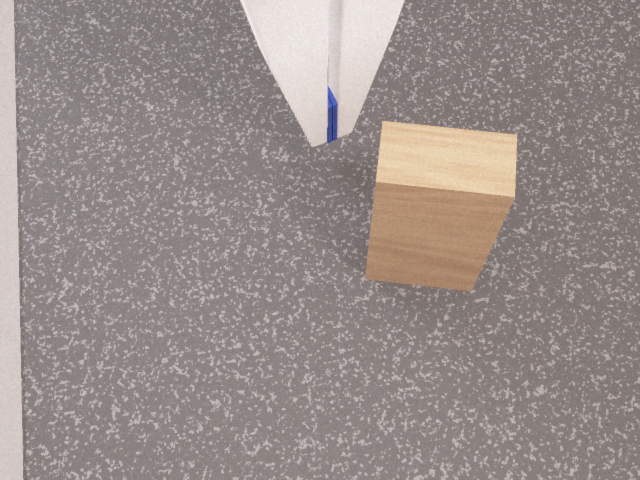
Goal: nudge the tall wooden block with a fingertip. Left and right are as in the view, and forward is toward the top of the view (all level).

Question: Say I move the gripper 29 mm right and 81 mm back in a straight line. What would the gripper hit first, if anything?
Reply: The tall wooden block
